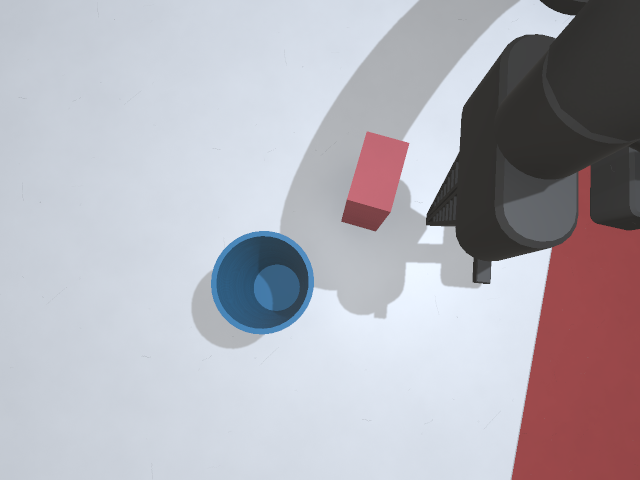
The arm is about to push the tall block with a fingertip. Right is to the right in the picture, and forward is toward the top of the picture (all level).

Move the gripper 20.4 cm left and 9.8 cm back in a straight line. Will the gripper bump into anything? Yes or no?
Yes
